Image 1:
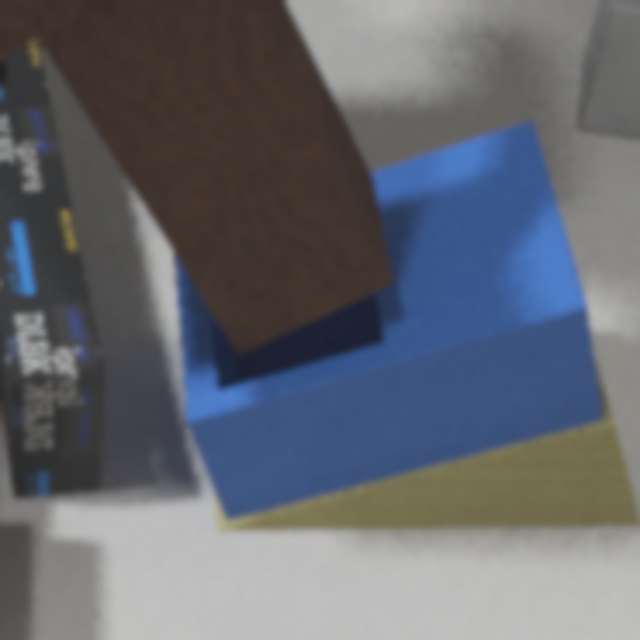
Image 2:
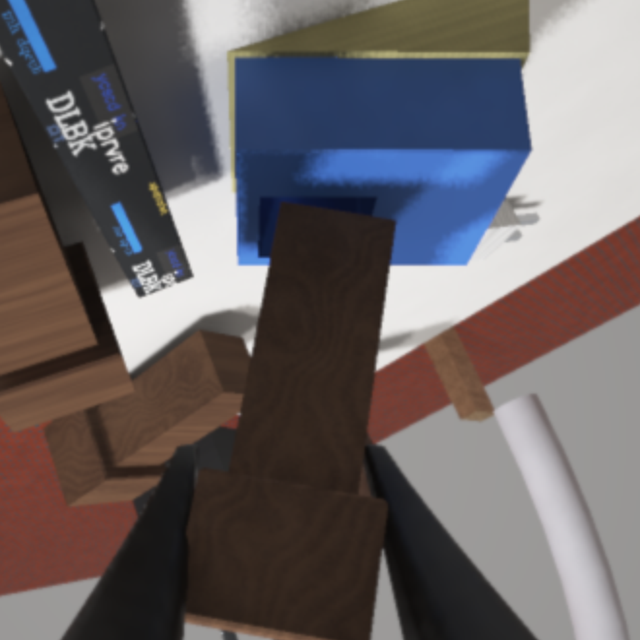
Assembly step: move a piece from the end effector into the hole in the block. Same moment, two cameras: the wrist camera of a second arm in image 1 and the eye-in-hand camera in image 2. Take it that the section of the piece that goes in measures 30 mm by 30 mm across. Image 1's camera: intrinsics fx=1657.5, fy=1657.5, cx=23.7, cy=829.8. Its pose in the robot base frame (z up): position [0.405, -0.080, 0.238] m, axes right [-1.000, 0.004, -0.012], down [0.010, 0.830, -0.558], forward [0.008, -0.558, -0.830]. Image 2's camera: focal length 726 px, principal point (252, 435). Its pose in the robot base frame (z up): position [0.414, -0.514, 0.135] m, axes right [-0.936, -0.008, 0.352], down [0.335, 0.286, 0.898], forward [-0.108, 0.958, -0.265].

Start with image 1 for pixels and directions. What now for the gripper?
Tilt the piece's rear end 10.3° right, pivoting on its tip. Move the piece 4.9 mm left and 3.1 mm towards the camera. Then guide it straight in.
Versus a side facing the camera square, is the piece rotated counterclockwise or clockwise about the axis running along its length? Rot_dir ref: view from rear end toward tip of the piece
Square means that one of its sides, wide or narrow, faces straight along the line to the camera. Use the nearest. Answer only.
Clockwise
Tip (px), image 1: (306, 266)
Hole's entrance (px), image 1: (291, 311)
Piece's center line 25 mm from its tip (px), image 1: (248, 163)
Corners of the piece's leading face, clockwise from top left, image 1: (227, 250), (374, 178), (394, 283), (238, 354)
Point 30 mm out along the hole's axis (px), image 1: (251, 179)
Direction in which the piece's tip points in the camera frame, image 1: [0.52, 0.47, 0.71]
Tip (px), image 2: (331, 242)
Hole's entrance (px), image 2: (313, 229)
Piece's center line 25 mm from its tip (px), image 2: (318, 323)
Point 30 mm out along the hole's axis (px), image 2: (316, 326)
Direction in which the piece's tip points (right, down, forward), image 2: [0.18, -0.94, 0.28]
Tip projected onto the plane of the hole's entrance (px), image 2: (331, 222)
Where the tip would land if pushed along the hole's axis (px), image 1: (314, 292)
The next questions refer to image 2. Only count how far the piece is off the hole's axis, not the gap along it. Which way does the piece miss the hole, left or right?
right
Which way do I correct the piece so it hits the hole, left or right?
left
